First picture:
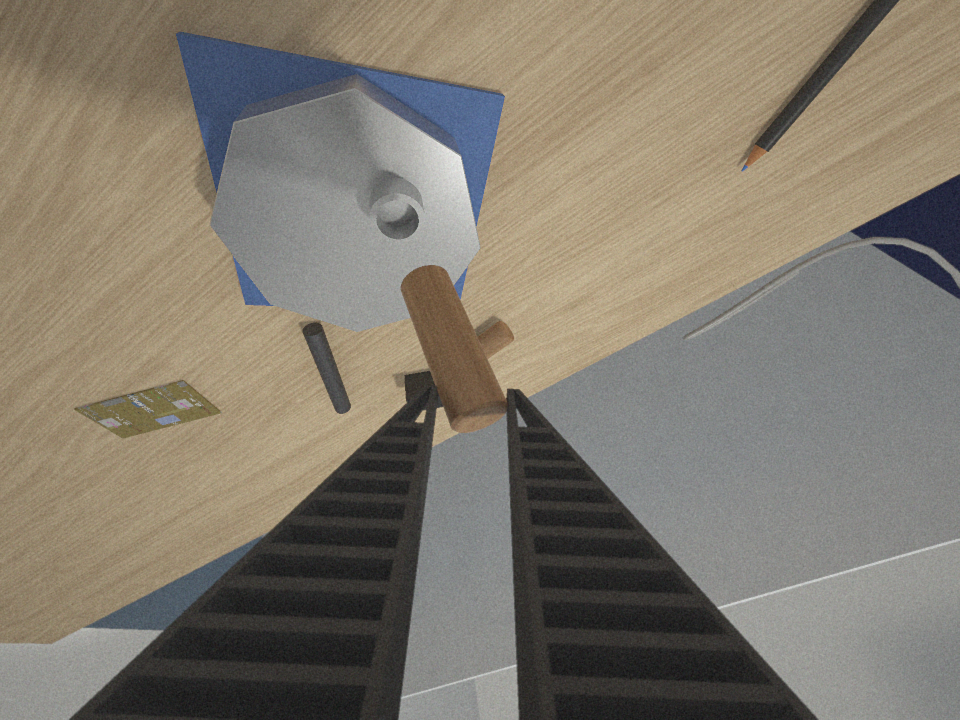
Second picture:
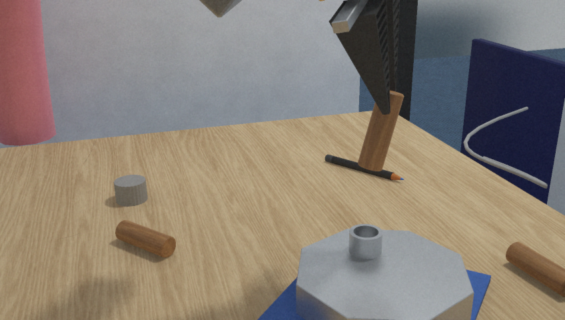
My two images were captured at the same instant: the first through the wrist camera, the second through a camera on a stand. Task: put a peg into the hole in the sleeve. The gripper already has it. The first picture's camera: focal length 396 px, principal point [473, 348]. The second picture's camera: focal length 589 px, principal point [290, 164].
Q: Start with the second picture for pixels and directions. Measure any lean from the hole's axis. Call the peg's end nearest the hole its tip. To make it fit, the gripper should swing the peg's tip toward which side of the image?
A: Right
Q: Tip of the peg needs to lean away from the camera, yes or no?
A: Yes
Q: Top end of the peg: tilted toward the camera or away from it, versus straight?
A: Away
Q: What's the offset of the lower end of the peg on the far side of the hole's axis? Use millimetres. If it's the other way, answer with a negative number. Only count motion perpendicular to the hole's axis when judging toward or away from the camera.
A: 7.2
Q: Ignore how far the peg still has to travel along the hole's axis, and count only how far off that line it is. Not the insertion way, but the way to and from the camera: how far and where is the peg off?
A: 7.2 mm too far from the camera
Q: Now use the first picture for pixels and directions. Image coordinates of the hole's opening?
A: [397, 220]
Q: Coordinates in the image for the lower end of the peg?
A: [424, 281]
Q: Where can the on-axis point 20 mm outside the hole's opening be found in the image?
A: [399, 247]
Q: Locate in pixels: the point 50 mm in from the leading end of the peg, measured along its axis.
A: [479, 415]
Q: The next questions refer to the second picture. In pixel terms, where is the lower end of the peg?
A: [369, 167]
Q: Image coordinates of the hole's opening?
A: [366, 231]
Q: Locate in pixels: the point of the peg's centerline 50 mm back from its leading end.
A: [391, 93]
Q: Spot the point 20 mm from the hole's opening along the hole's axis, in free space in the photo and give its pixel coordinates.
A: [367, 204]
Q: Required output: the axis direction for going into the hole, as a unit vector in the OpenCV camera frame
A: [0.01, 0.93, 0.37]
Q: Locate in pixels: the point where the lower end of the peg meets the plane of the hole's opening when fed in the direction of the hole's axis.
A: [366, 226]
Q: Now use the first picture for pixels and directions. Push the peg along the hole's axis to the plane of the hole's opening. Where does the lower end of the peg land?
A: [415, 217]
